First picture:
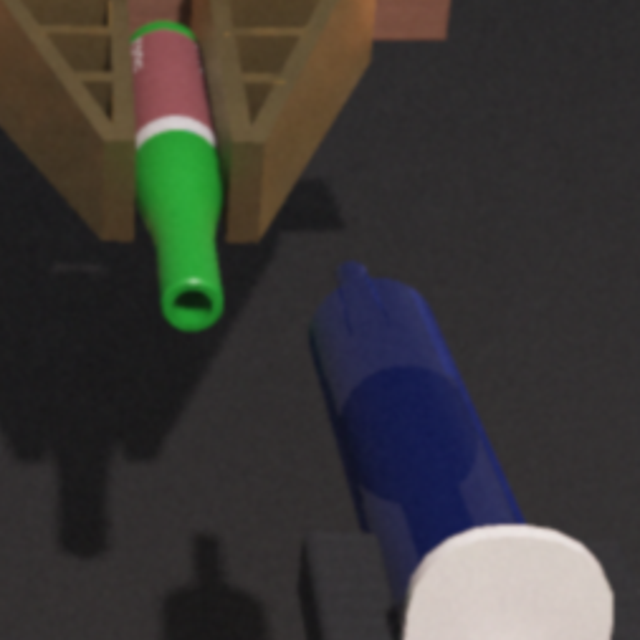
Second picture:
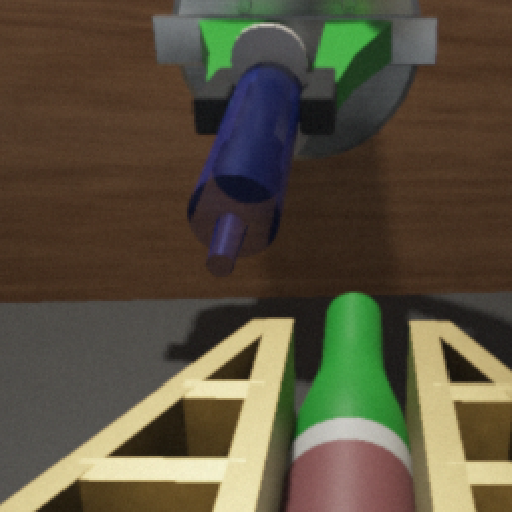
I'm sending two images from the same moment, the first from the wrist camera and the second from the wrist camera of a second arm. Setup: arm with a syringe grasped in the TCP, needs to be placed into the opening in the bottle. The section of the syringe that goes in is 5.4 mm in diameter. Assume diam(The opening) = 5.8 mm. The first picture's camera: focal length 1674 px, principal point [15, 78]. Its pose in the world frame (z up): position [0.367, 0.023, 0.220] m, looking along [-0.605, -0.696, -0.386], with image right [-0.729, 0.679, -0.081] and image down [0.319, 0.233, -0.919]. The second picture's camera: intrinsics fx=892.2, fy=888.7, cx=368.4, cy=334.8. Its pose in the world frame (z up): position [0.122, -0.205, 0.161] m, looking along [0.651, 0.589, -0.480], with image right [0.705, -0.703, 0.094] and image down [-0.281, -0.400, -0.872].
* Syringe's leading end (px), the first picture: [350, 275]
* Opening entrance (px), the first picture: [192, 306]
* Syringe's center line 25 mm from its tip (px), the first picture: [381, 361]
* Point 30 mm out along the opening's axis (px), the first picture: [207, 435]
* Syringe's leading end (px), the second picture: [219, 265]
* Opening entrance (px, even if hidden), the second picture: [353, 317]
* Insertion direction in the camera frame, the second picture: [0.00, 0.45, -0.89]
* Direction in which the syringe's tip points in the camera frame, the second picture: [0.00, 0.55, -0.84]
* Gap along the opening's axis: 0.0030 m
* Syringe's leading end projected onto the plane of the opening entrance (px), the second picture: [216, 273]
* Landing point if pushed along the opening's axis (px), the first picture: [347, 264]
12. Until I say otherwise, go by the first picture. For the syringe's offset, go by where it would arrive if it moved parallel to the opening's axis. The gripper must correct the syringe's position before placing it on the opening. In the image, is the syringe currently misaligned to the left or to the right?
To the right
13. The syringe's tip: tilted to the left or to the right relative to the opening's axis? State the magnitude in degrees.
1 deg left
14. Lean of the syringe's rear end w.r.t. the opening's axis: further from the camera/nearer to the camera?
Nearer
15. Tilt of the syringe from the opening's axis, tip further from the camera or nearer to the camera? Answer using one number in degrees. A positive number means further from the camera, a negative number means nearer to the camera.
6
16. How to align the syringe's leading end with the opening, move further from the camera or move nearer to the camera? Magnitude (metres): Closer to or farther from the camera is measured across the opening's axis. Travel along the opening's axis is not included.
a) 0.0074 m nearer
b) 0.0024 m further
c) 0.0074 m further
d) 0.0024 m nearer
b
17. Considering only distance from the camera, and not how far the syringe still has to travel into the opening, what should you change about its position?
Move it farther from the camera
